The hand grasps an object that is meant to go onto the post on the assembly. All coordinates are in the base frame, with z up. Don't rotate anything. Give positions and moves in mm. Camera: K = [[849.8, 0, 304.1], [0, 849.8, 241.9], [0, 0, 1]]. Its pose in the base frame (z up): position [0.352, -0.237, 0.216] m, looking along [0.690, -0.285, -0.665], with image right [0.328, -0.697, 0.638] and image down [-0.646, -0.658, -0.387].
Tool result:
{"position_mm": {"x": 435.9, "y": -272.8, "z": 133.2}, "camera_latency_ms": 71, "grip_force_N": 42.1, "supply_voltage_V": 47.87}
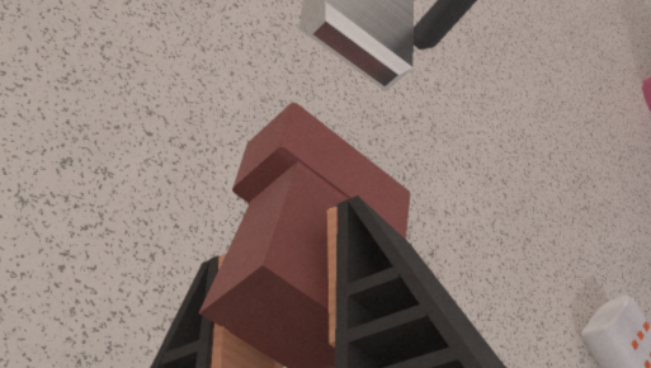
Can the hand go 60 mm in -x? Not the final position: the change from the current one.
{"x": -60.0, "y": 0.0, "z": 0.0}
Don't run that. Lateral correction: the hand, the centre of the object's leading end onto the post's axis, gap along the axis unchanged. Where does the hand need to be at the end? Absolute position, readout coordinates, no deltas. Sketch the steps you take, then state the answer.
Now at {"x": 435.9, "y": -272.8, "z": 133.2}
Move by {"x": 0.0, "y": 3.0, "z": 8.1}
x: 435.9 + 0.0 = 435.9
y: -272.8 + 3.0 = -269.8
z: 133.2 + 8.1 = 141.3
Answer: {"x": 435.9, "y": -269.8, "z": 141.3}
